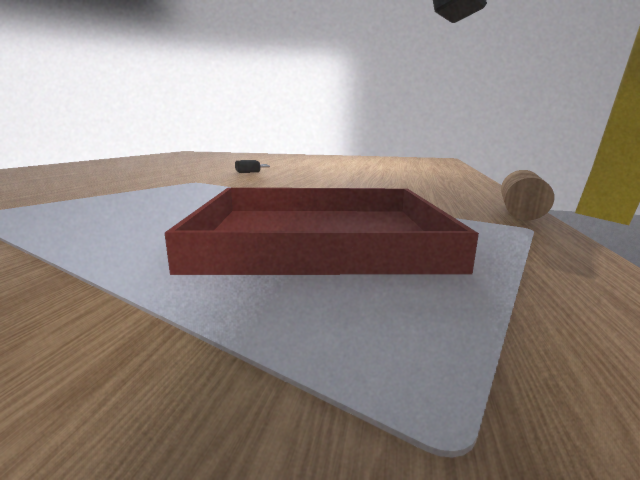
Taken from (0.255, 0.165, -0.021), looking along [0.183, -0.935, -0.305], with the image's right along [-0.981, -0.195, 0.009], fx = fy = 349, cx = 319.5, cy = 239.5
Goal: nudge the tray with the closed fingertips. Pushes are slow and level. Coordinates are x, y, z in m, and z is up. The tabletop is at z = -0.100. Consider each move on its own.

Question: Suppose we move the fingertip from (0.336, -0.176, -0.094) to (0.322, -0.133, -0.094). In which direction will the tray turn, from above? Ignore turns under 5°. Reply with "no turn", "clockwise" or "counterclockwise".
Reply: no turn

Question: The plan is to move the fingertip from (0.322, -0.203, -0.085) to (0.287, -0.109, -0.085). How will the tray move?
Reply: It slides, and turns clockwise by about 20° (seen from above).

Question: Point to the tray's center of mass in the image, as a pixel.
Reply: (319, 227)

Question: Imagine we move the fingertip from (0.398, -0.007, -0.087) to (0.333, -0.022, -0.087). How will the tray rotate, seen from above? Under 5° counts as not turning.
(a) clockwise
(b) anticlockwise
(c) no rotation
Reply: b

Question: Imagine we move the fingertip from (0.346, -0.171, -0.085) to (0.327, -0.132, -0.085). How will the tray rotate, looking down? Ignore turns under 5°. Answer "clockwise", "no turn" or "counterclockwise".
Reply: no turn

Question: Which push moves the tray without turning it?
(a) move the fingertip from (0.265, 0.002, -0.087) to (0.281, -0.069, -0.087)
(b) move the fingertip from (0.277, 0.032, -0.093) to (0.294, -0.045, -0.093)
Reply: (b)

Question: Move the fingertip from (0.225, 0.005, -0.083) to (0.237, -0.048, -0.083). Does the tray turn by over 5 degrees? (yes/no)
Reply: yes

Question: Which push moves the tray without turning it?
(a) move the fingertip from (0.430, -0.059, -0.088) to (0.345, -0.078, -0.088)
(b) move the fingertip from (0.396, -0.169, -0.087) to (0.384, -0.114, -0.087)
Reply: (a)
